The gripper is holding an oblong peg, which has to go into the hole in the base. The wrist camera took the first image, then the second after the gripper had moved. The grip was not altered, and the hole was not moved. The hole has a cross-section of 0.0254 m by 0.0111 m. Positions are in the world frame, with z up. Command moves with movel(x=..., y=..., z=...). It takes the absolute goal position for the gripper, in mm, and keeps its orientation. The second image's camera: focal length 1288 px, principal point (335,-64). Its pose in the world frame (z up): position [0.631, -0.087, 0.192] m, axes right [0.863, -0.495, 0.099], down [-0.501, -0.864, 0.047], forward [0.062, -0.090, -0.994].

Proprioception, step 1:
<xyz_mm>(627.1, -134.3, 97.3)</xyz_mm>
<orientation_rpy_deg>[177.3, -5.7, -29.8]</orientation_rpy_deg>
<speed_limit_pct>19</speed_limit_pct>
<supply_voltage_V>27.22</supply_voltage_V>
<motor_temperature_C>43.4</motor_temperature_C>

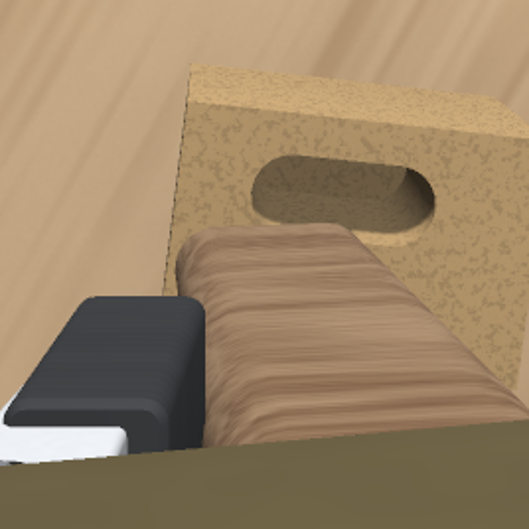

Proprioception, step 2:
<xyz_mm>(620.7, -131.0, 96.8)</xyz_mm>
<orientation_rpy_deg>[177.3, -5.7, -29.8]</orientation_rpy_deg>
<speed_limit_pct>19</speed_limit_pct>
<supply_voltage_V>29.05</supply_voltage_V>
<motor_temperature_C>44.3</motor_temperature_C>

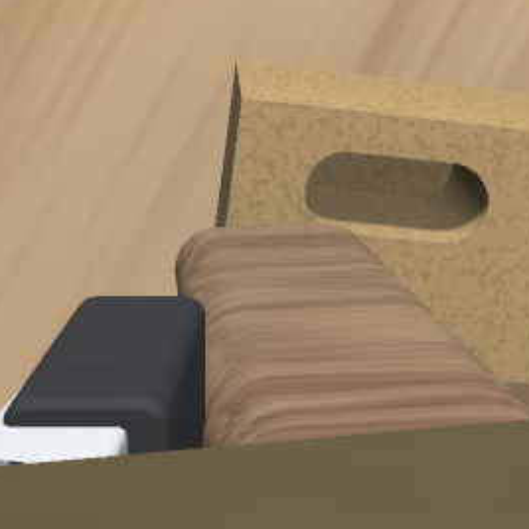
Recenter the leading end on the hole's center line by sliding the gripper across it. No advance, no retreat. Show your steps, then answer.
Now at (620.7, -131.0, 96.8)
Move by (18.7, -2.3, 0.0)
x: 620.7 + 18.7 = 639.4
y: -131.0 - 2.3 = -133.3
z: 96.8 + 0.0 = 96.8
Answer: movel(x=639.4, y=-133.3, z=96.8)

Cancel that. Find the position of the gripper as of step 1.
(627.1, -134.3, 97.3)

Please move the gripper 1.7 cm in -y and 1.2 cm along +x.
movel(x=632.7, y=-148.0, z=96.8)
